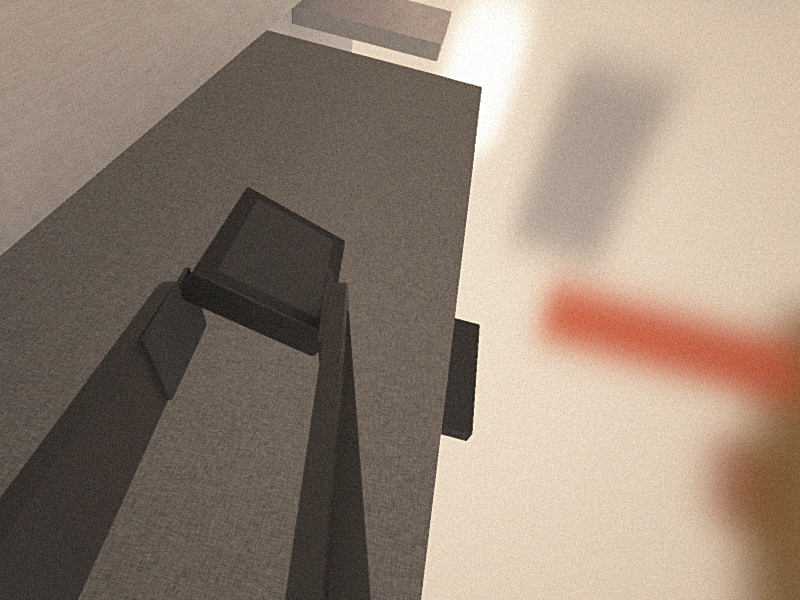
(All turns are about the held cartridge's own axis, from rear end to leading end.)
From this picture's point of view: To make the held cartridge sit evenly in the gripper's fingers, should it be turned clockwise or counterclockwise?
Counterclockwise
